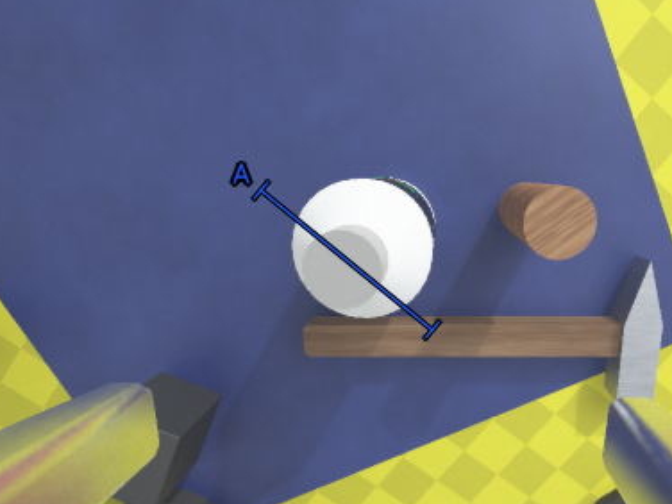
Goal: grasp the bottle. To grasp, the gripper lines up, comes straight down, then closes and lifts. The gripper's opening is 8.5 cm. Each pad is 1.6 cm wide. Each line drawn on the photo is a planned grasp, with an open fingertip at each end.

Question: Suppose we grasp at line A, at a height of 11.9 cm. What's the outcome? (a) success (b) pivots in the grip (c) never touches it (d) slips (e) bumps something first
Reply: a
